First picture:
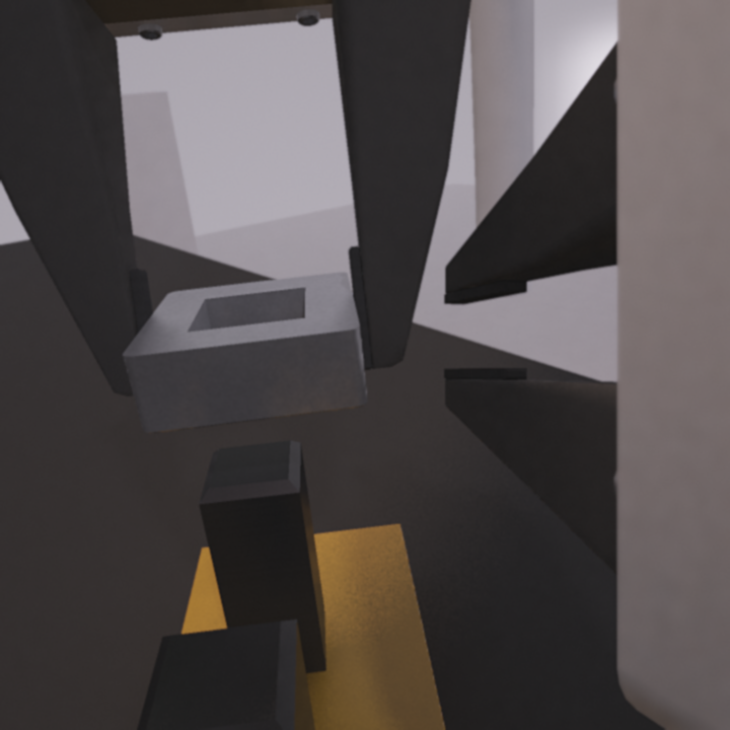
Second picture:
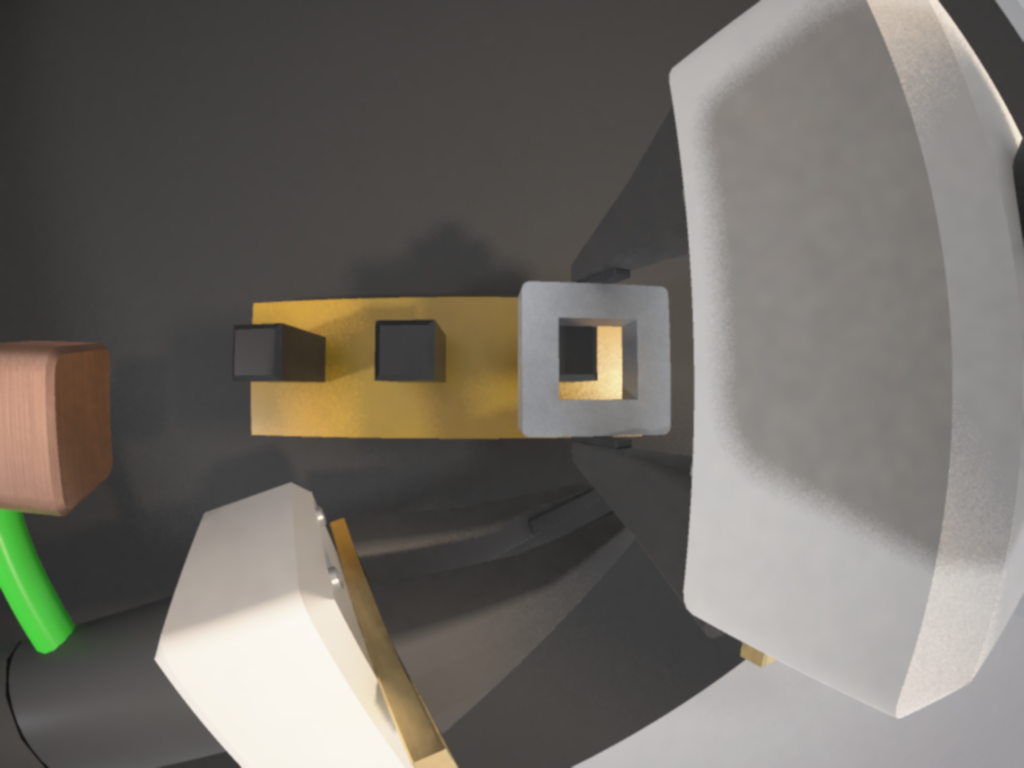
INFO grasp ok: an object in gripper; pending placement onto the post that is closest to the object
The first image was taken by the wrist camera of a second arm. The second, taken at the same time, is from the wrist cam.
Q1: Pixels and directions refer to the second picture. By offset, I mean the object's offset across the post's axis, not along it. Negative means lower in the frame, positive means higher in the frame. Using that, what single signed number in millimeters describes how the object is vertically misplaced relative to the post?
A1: -5 mm
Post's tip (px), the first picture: (251, 463)
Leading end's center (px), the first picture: (263, 376)
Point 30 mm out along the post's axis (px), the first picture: (227, 325)
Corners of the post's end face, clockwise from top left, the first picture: (219, 448), (290, 440), (288, 479), (208, 488)
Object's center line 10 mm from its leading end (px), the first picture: (254, 328)
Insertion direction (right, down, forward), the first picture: [0.09, 0.92, 0.39]
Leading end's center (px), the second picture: (586, 362)
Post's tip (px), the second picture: (569, 349)
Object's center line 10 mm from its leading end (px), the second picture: (595, 360)
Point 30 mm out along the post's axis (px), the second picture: (590, 340)
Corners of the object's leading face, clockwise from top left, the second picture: (517, 293), (649, 297), (651, 430), (517, 432)
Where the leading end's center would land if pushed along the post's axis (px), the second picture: (574, 365)
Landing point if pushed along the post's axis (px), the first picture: (276, 456)
